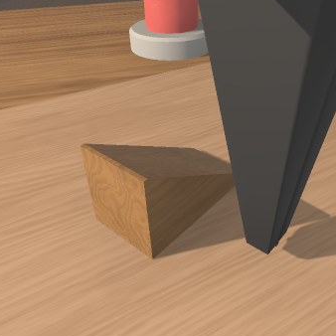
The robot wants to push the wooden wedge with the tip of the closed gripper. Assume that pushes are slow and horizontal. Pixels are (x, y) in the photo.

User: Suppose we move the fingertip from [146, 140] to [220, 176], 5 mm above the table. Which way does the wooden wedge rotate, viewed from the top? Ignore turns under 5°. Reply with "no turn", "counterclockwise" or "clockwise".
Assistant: clockwise
